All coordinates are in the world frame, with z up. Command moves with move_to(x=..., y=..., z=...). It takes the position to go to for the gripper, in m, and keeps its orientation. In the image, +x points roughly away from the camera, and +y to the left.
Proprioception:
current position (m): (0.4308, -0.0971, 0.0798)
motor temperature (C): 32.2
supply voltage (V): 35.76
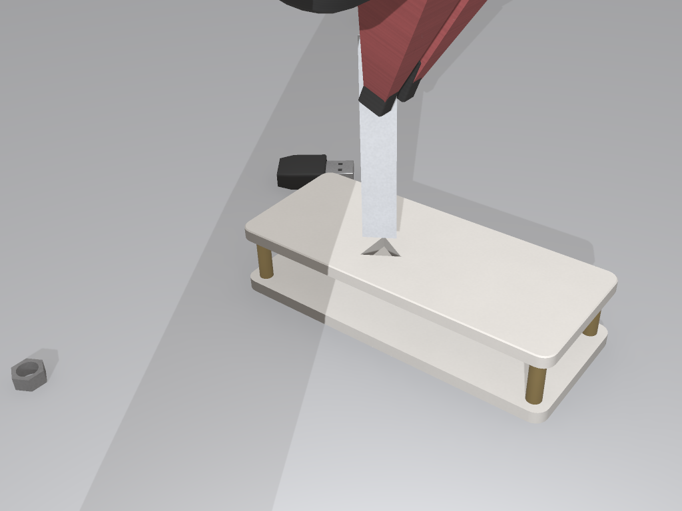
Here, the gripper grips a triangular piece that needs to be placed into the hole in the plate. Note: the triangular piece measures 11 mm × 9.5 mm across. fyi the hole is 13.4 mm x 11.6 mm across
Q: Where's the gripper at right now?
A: (0.4308, -0.0971, 0.0798)
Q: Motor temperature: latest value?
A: 32.2 C
